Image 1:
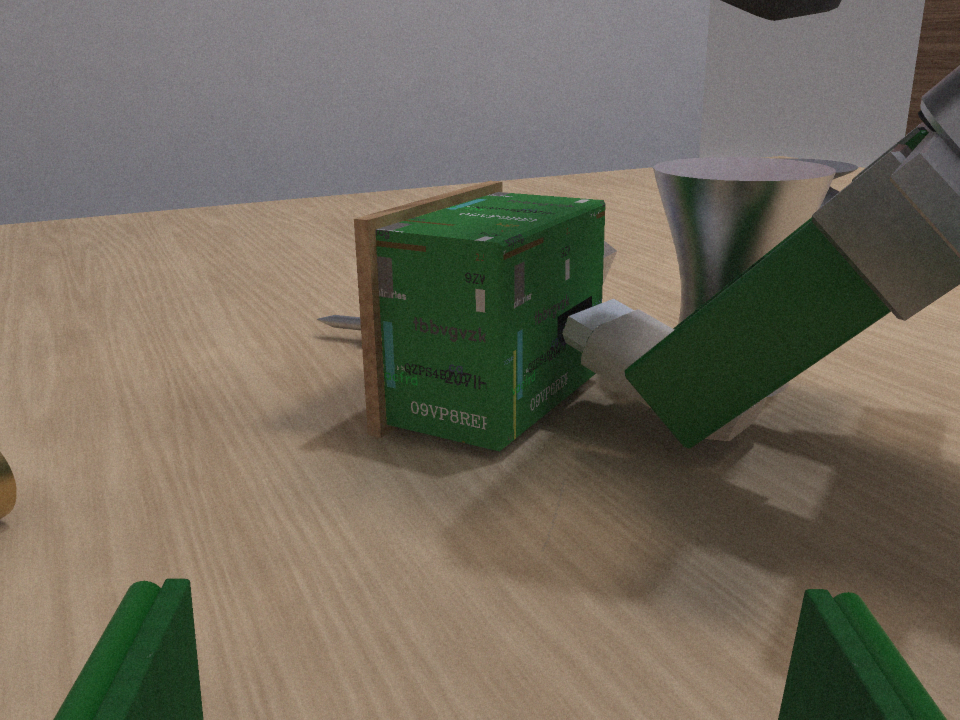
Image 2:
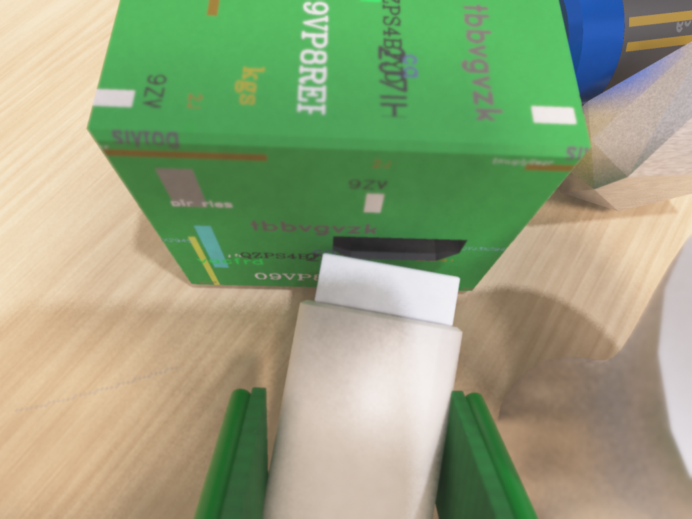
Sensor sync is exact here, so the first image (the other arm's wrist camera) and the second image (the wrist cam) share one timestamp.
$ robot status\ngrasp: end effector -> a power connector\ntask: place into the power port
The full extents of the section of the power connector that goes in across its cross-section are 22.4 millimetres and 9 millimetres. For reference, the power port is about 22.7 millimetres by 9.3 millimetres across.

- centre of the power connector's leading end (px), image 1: (586, 321)
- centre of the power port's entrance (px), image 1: (575, 322)
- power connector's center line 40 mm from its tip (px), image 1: (714, 398)
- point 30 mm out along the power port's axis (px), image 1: (682, 338)
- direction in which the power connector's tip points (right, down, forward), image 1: [-0.74, -0.50, 0.46]
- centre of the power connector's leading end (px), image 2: (388, 266)
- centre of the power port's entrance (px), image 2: (396, 249)
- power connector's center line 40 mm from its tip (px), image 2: (347, 505)
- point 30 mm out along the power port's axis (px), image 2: (403, 428)
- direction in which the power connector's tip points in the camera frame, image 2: [0.18, -0.98, 0.08]
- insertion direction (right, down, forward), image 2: [0.01, -0.92, 0.39]
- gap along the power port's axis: 0.004 m
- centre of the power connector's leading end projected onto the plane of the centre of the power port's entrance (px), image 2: (388, 246)
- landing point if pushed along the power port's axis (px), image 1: (572, 319)
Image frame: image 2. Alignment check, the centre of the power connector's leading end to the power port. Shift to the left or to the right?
right
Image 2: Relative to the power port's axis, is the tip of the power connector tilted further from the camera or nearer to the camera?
nearer
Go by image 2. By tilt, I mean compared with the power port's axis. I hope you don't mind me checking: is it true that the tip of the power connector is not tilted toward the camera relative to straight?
No
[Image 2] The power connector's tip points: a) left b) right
b
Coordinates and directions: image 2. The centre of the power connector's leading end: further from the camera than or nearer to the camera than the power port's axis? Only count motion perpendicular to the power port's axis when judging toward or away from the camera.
nearer
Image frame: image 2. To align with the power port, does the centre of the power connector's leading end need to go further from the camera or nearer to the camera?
further
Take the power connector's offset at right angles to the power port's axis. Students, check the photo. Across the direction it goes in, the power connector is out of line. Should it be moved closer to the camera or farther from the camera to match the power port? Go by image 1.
Farther
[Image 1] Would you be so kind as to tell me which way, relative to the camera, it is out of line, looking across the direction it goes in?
Toward the camera
